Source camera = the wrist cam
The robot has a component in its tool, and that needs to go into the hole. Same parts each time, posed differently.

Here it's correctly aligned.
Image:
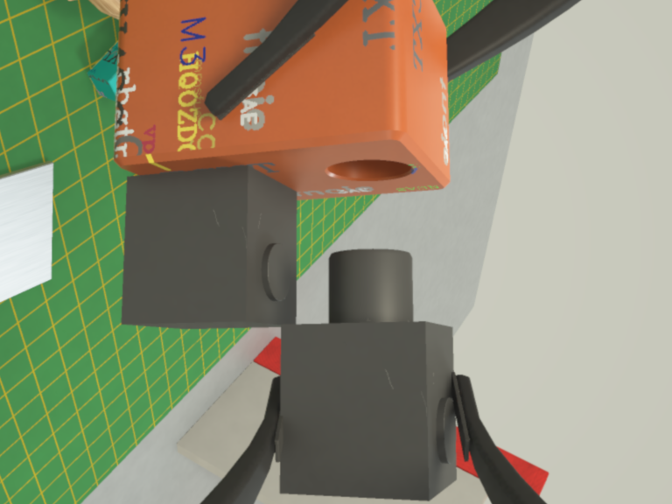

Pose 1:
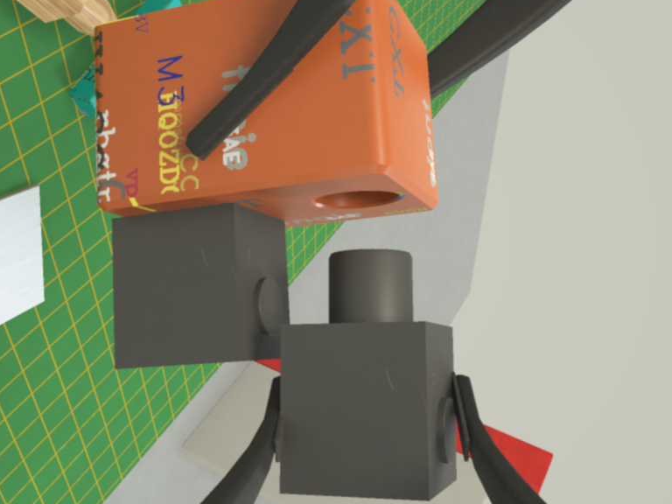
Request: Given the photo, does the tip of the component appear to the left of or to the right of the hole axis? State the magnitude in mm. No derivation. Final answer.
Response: right, 2.3 mm

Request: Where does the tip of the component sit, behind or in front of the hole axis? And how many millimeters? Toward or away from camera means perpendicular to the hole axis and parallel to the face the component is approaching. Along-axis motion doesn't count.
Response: behind, 0.7 mm

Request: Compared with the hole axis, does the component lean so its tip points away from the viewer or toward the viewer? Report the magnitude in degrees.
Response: away, 0.7°
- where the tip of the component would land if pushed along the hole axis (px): (366, 200)

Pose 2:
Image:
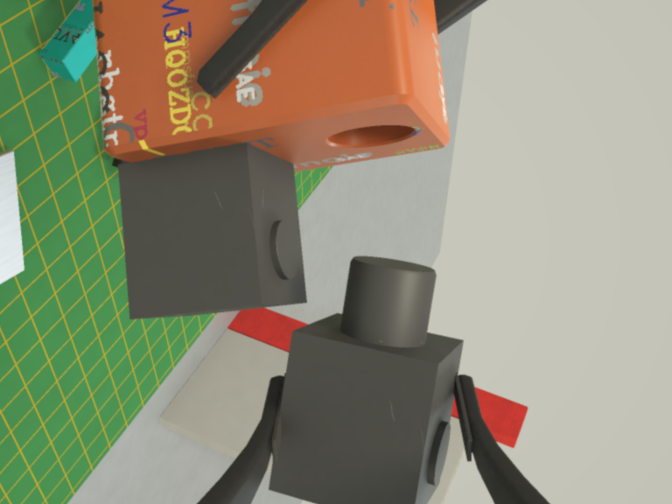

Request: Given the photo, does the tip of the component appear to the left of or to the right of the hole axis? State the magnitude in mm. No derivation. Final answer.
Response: right, 1.9 mm

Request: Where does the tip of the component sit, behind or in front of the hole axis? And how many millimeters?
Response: in front, 1.1 mm

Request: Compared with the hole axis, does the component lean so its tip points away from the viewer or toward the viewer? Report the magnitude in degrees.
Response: toward, 10.3°
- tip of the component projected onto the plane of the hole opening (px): (379, 135)

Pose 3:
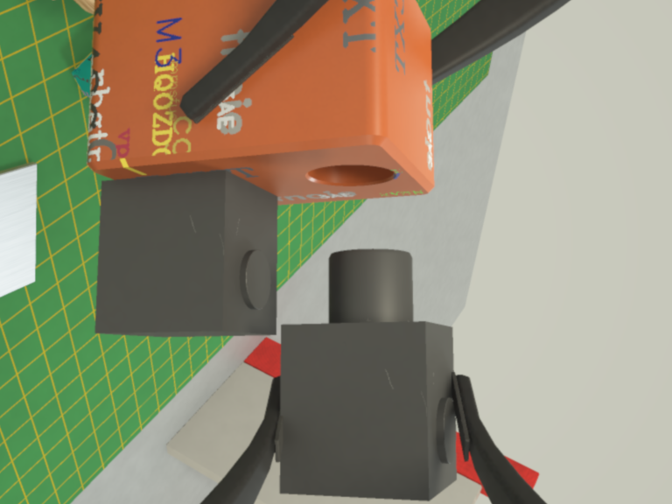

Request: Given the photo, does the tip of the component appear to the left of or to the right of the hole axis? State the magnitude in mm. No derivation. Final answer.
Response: right, 4.2 mm

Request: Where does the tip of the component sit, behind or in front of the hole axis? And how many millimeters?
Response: behind, 4.4 mm

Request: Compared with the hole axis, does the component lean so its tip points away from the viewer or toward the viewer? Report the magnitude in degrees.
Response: 0.0°
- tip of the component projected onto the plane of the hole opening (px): (369, 180)

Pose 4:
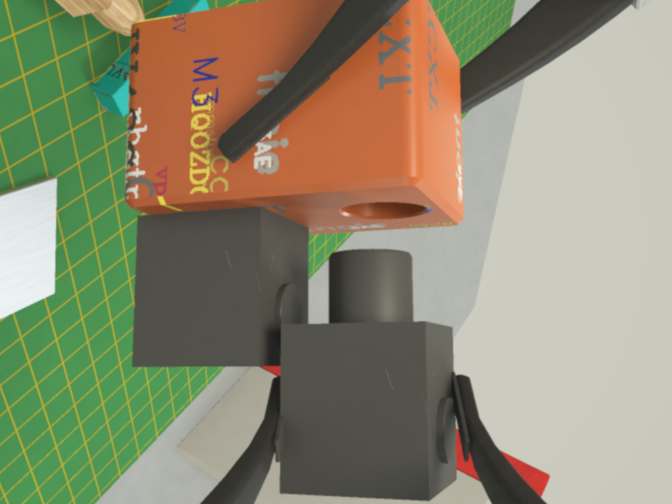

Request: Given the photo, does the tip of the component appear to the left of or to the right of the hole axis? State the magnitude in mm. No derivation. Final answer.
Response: left, 3.1 mm

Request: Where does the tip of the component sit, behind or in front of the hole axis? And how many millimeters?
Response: behind, 0.9 mm

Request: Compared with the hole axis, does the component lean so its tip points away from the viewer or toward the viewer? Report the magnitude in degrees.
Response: 0.0°
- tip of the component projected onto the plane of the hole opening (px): (369, 212)

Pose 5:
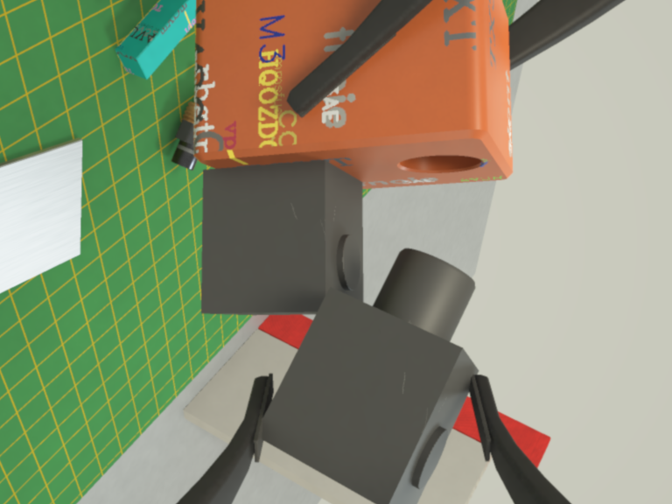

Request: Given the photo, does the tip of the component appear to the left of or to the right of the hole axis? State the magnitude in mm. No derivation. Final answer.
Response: left, 0.9 mm

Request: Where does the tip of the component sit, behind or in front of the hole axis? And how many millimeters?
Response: in front, 5.0 mm

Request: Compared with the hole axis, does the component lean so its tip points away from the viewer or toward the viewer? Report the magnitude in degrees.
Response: away, 7.9°
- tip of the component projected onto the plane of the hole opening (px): (436, 160)

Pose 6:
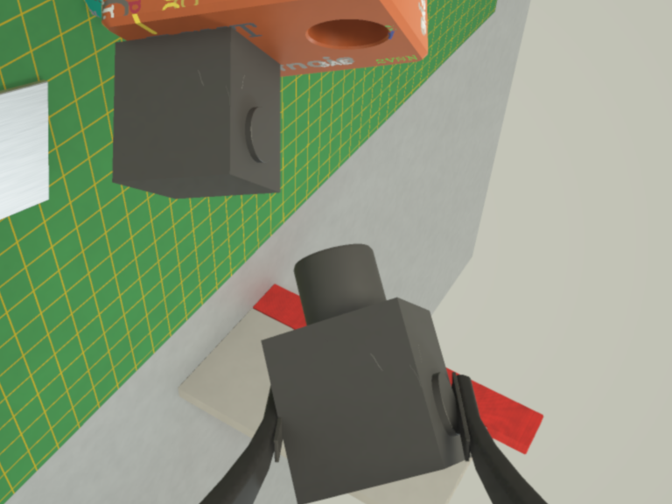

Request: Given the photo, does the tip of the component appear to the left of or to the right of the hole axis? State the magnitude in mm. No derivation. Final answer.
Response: left, 4.0 mm

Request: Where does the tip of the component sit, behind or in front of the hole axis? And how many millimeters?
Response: in front, 1.6 mm

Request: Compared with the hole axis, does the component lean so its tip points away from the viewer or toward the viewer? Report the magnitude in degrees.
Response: away, 10.5°
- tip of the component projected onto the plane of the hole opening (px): (331, 32)

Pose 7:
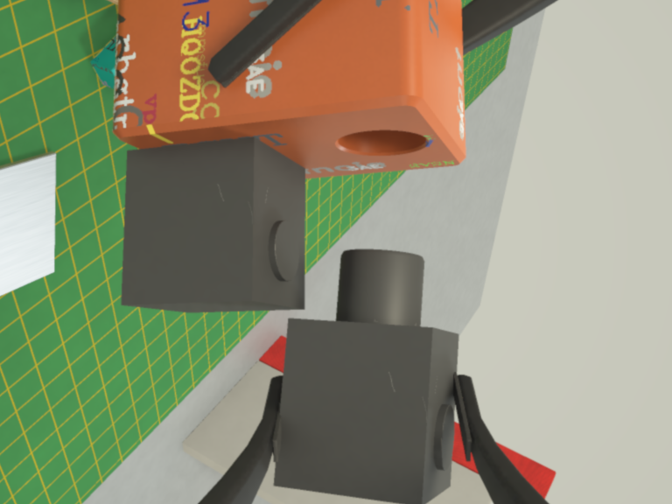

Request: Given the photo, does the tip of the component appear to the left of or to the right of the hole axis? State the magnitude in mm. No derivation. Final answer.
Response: left, 0.1 mm

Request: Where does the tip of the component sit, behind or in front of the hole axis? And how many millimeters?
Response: behind, 9.4 mm

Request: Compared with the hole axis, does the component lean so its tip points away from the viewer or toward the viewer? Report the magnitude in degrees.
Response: toward, 0.6°
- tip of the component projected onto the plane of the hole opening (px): (381, 155)
